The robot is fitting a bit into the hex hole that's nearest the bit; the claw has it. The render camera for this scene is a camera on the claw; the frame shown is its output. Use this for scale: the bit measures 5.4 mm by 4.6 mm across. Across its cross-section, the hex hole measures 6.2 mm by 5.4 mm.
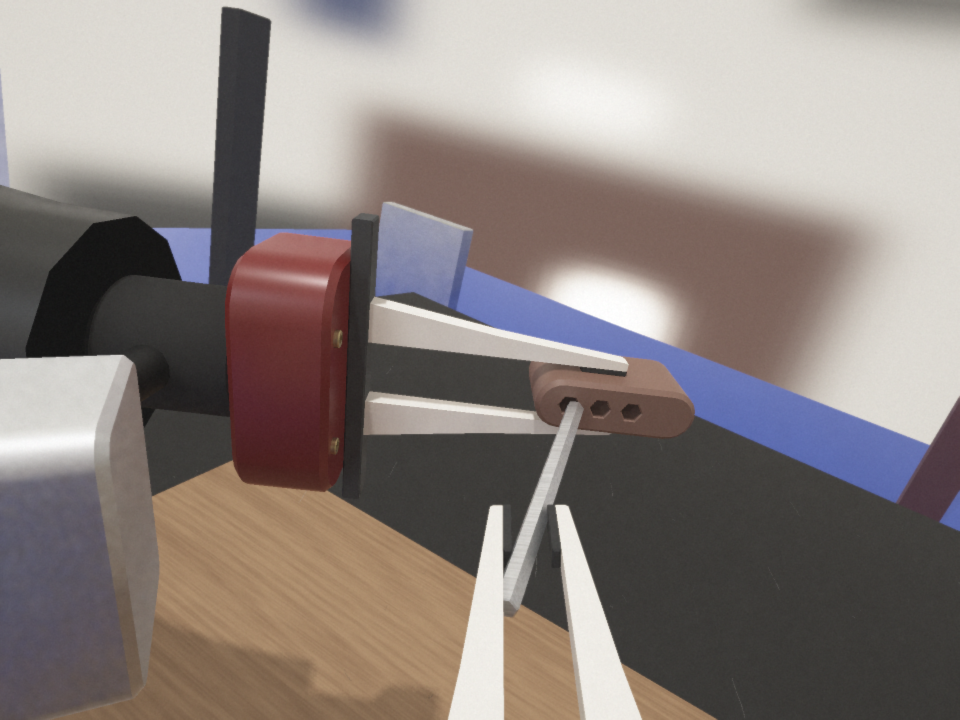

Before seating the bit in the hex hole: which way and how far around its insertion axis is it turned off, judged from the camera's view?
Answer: counterclockwise 16°
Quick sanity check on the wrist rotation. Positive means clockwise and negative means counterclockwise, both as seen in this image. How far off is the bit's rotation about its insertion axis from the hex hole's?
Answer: -16°
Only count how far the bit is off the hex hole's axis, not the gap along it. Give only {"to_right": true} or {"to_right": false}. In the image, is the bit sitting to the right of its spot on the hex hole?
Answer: {"to_right": true}
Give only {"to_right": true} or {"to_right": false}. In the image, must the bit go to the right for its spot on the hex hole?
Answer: {"to_right": false}
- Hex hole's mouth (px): (568, 405)
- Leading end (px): (575, 408)
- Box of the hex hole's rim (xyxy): [559, 397, 578, 414]
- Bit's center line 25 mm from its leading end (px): (559, 453)
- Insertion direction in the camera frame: [0.00, -0.39, 0.92]
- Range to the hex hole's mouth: 17.3 cm
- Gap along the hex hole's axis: 1.4 mm
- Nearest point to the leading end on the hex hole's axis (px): (569, 408)
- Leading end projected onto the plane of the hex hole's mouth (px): (574, 405)
